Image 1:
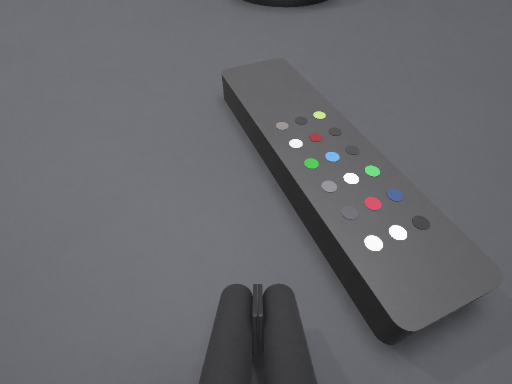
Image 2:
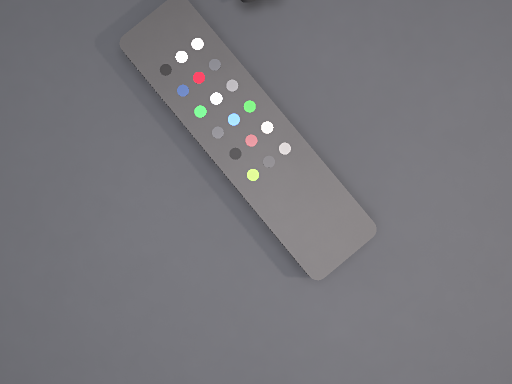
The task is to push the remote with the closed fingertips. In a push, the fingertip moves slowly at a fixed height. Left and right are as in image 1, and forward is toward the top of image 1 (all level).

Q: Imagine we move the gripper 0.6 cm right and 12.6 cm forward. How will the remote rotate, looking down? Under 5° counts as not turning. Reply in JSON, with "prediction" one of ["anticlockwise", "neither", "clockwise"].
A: {"prediction": "clockwise"}
